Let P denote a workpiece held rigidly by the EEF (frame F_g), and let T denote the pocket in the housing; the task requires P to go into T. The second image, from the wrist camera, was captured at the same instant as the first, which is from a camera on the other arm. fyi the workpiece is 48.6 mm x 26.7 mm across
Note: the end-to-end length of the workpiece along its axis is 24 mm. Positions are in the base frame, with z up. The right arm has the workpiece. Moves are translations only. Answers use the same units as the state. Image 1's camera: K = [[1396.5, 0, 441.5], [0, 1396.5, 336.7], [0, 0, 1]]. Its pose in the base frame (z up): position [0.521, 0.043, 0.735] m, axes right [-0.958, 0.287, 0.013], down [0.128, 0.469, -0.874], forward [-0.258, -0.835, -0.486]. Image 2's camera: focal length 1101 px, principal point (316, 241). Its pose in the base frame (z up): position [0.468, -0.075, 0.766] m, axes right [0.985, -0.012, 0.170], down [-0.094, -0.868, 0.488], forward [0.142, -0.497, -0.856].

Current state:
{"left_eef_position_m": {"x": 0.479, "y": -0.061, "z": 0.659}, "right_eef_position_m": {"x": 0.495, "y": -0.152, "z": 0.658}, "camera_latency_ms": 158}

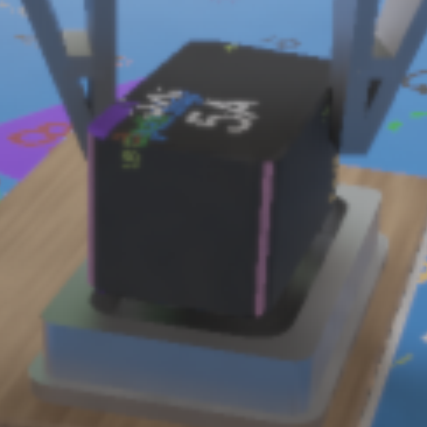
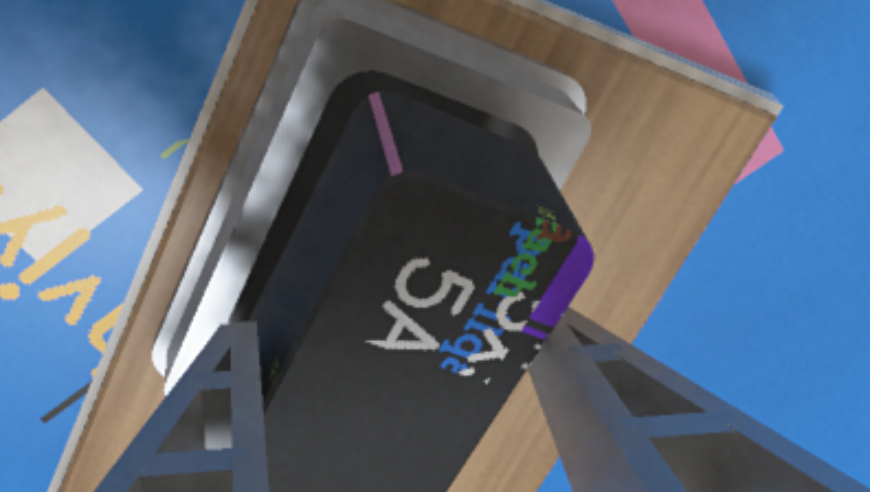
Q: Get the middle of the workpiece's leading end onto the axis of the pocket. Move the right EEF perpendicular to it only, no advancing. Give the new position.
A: {"x": 0.494, "y": -0.152, "z": 0.658}
